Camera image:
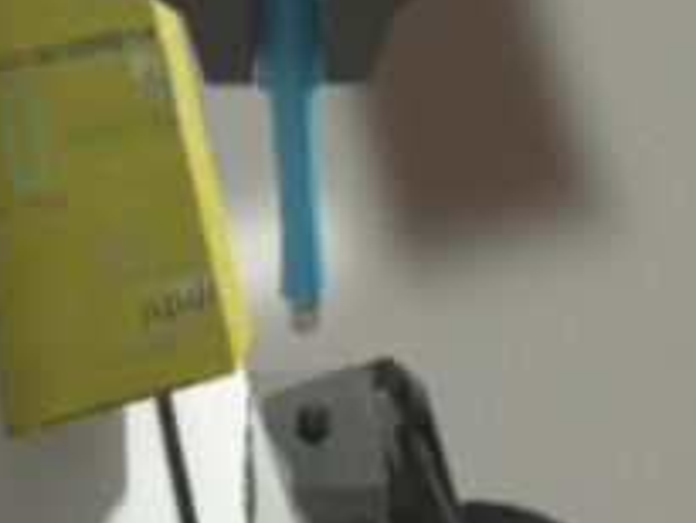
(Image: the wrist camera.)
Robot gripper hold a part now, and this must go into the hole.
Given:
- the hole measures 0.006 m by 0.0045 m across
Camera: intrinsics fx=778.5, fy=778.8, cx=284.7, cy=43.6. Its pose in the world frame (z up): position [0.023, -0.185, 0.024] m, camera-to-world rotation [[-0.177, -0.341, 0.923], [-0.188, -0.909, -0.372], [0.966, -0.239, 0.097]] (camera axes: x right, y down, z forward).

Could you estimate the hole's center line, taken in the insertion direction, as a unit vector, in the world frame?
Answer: [0.00, -0.99, -0.15]
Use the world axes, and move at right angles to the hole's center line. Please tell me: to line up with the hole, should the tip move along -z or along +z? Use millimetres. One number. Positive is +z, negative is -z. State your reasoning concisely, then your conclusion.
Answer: Move right ≈ 0.3 mm, along [-0.18, -0.15, 0.97]
Move farther from the camera ≈ -5.4 mm, along [0.98, -0.03, 0.18]
z: 0.3 × 0.97 + -5.4 × 0.18 = -0.7 mm
Answer: -0.7
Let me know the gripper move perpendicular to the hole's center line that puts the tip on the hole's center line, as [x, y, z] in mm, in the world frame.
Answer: [-5.3, 0.1, -0.7]
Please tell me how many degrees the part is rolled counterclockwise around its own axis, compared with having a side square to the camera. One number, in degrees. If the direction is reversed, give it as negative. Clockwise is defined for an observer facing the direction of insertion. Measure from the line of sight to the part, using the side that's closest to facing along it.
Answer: -13
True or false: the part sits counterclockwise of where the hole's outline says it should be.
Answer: False.
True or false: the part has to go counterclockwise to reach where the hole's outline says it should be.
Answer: True.
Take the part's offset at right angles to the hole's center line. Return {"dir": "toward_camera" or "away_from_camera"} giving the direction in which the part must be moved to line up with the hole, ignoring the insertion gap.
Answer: {"dir": "toward_camera"}
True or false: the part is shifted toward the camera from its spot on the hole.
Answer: False
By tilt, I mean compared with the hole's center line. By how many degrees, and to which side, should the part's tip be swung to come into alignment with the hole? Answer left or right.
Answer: 2 degrees, left
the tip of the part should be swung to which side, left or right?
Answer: left
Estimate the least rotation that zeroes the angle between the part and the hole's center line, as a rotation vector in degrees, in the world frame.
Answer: [-1, -2, 16]
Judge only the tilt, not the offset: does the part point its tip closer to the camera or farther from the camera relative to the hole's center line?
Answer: closer
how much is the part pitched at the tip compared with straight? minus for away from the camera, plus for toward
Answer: +16°
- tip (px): x=306, y=325
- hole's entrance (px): x=312, y=423
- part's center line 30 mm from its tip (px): x=292, y=93
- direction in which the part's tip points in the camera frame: [0.06, 0.99, 0.08]
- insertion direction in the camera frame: [0.04, 0.94, 0.35]
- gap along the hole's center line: 10.9 mm
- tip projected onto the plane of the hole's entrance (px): x=308, y=390
